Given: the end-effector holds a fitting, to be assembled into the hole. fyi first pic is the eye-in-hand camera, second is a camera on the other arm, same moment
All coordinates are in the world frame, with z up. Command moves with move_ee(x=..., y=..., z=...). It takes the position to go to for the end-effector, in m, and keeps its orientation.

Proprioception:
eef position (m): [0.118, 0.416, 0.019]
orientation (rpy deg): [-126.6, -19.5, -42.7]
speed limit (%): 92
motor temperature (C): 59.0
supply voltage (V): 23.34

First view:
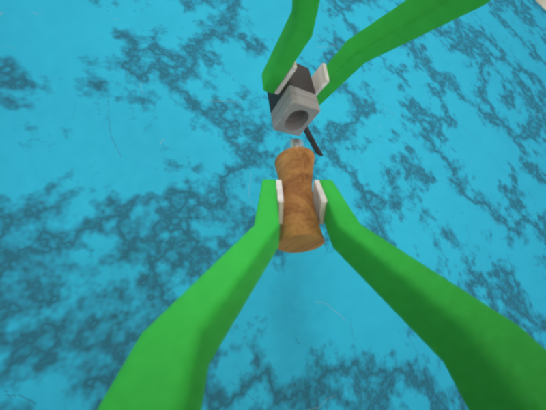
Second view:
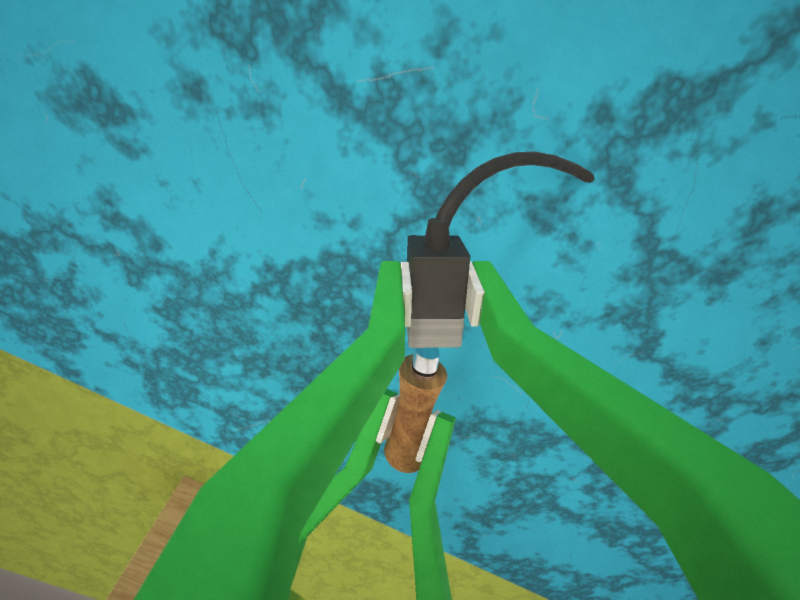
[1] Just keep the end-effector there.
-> move_ee(x=0.118, y=0.416, z=0.019)
